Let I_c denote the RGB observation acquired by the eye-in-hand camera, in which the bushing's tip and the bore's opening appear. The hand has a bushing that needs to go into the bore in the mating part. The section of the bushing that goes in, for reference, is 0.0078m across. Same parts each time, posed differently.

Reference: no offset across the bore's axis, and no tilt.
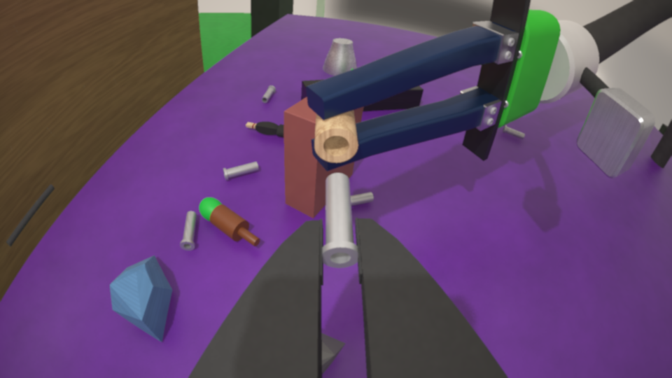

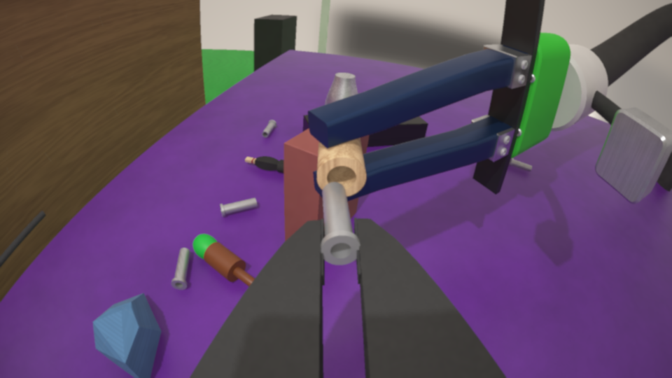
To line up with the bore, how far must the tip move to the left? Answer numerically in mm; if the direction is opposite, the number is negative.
-2.7
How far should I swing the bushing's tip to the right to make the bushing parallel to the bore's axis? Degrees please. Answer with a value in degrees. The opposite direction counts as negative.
3.1
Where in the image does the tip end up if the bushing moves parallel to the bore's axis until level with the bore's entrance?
[333, 190]
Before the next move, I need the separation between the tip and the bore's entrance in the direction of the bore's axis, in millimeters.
0.7 mm

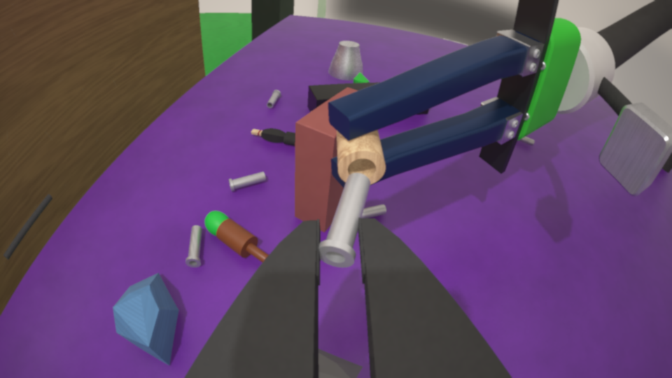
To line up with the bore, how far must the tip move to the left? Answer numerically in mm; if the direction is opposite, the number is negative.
-1.5
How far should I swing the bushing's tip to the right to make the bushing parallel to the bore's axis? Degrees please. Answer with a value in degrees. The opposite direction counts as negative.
-16.5
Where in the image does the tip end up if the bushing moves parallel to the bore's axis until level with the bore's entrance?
[357, 169]
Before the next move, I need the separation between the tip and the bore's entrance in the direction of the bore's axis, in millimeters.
6.0 mm

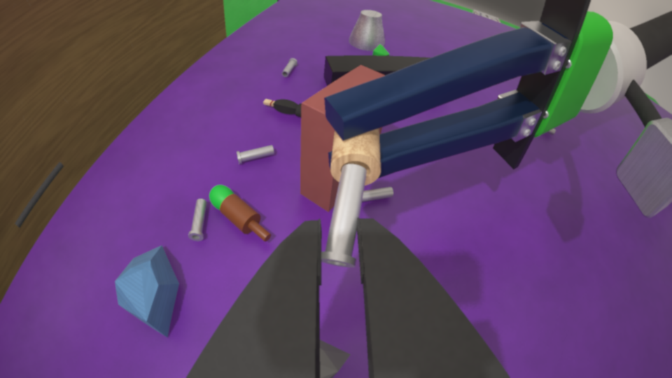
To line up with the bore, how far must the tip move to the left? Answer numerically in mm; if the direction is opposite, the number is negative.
-0.3
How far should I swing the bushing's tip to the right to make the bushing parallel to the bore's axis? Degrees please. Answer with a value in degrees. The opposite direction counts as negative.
-7.6
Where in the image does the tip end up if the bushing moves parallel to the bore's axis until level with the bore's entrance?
[354, 163]
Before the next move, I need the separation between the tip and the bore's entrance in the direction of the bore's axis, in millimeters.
2.6 mm

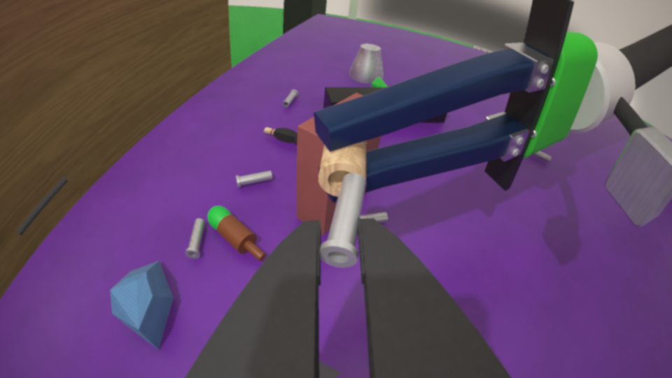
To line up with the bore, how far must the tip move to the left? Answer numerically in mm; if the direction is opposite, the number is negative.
4.2
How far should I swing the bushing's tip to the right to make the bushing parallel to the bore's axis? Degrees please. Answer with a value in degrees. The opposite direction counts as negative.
-6.1
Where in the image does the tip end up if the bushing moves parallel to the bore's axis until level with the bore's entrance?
[354, 175]
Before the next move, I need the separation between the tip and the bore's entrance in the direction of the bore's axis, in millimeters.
3.3 mm
